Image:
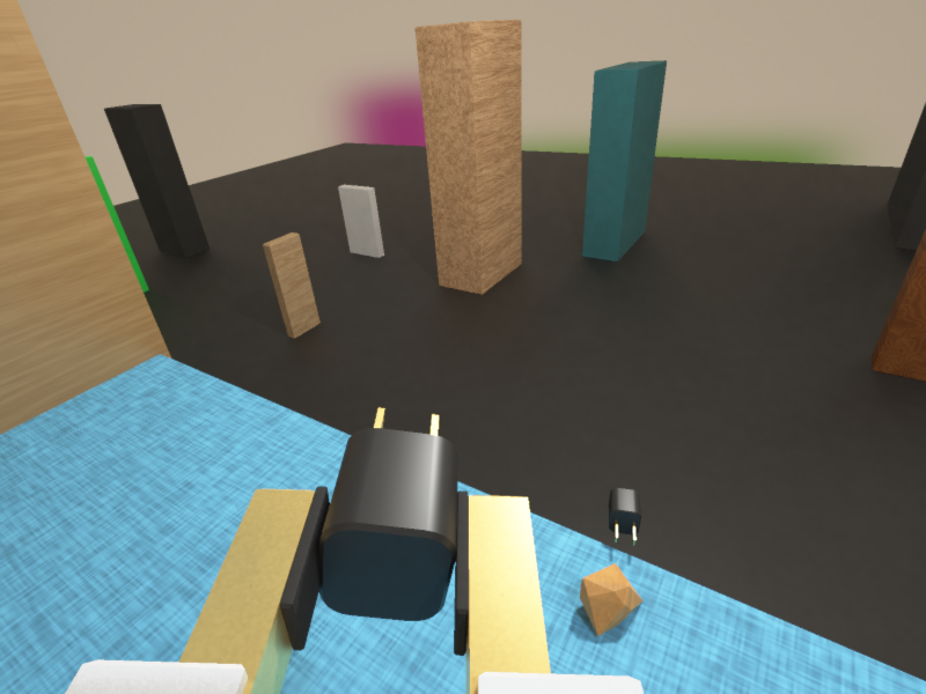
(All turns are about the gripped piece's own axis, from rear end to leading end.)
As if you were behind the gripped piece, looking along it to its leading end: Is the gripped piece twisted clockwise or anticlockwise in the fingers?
clockwise

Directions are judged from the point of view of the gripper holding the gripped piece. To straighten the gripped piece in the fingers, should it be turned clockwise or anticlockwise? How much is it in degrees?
anticlockwise, 7°

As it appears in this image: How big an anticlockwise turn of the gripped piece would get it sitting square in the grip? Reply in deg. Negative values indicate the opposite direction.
+7

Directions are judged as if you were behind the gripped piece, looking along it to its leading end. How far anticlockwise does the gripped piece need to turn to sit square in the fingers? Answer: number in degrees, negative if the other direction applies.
+7
